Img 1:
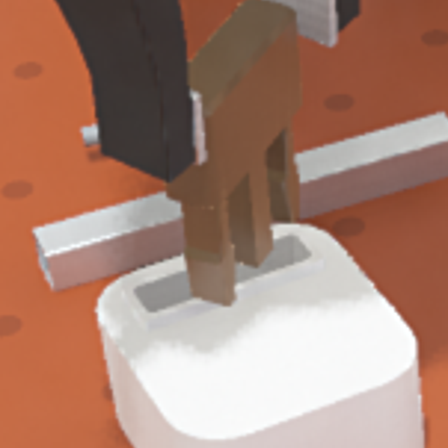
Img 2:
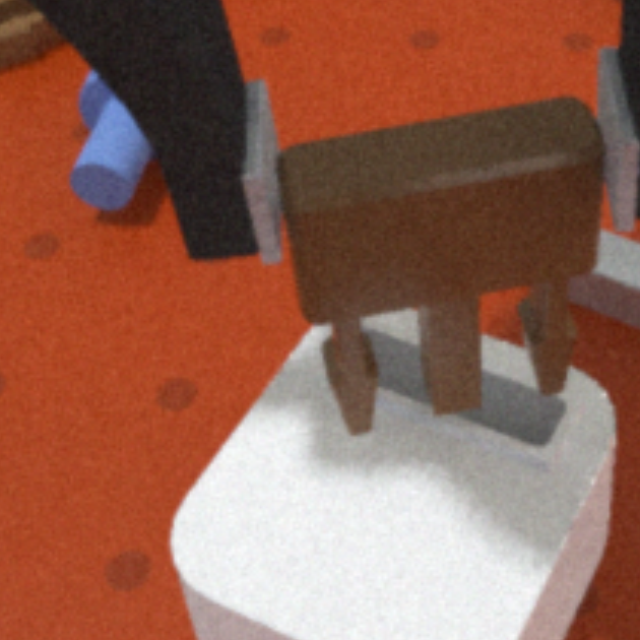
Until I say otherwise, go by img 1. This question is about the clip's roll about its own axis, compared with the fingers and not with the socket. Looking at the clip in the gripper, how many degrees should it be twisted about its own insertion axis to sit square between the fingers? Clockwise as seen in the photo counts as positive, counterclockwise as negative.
9°
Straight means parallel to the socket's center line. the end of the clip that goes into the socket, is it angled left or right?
left
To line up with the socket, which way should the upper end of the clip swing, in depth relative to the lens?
Away from the lens
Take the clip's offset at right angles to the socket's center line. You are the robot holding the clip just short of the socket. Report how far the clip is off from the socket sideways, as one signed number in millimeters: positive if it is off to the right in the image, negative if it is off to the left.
+4.7 mm
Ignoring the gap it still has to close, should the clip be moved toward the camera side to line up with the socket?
No
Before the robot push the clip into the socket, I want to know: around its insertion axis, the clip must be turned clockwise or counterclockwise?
Clockwise
